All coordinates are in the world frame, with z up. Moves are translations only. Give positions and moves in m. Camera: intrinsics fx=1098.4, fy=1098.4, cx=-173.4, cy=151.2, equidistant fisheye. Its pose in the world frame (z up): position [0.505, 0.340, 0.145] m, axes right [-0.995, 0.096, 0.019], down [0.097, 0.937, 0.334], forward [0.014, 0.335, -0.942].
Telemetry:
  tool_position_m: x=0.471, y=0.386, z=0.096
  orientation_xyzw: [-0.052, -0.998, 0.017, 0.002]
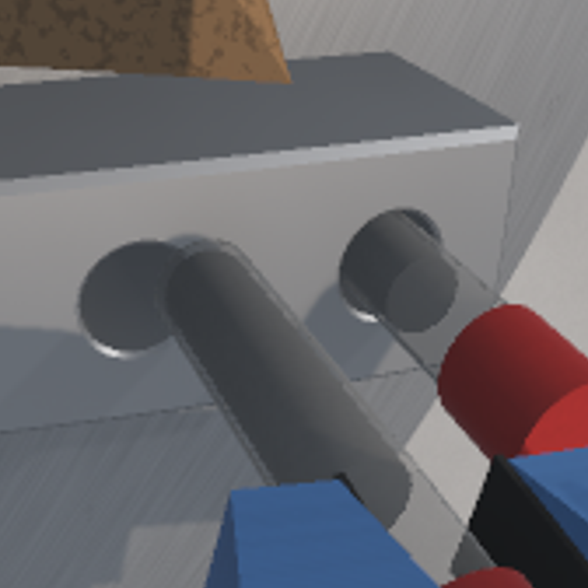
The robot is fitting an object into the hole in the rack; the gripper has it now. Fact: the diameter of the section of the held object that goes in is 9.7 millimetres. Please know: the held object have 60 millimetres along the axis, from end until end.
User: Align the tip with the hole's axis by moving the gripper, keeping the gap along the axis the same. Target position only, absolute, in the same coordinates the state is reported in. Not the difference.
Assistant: x=0.476, y=0.389, z=0.096

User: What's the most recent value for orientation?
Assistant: [-0.052, -0.998, 0.017, 0.002]
